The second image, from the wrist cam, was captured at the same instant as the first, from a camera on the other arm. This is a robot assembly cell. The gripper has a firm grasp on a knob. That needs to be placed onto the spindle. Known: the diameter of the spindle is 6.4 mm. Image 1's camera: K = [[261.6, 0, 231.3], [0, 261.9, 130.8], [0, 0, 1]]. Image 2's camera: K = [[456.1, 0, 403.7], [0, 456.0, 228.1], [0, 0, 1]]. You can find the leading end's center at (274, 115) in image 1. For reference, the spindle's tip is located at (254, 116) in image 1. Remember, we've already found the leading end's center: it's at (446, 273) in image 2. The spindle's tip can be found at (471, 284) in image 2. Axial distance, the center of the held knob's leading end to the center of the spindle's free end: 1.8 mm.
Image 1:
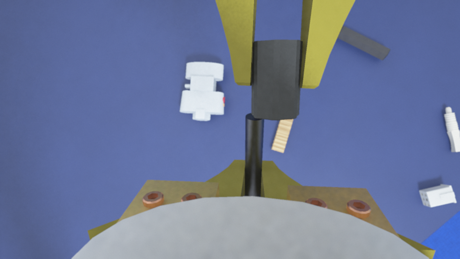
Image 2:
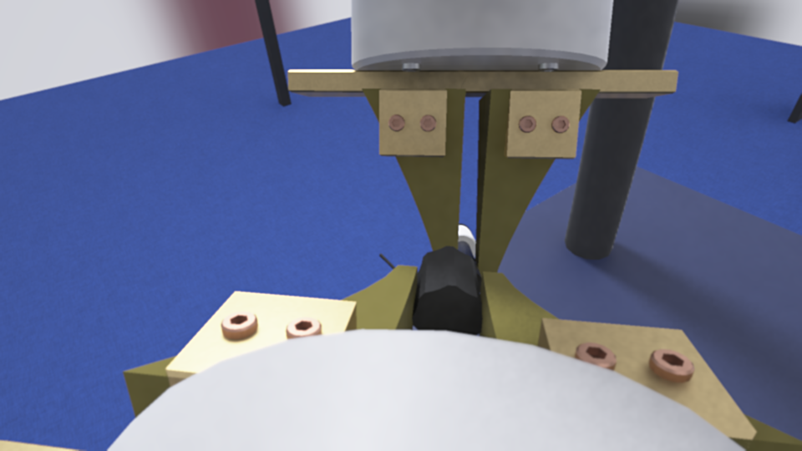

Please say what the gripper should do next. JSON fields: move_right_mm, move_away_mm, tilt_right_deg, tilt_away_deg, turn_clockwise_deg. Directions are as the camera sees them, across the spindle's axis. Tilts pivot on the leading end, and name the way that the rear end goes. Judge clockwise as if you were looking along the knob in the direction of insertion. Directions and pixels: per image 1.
{"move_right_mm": -6.5, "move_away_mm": 2.7, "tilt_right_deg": 2, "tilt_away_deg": -13, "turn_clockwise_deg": 0}
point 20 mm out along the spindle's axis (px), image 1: (256, 55)
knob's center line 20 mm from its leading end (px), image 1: (276, 50)
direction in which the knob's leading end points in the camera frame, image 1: [0.01, 0.97, 0.25]
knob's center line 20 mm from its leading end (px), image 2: (448, 312)
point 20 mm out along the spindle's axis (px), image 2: (476, 304)
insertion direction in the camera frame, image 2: [0.09, -0.10, 0.99]
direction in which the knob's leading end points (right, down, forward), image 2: [0.07, -0.33, 0.94]
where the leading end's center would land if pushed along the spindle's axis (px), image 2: (446, 272)
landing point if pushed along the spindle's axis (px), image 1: (274, 120)
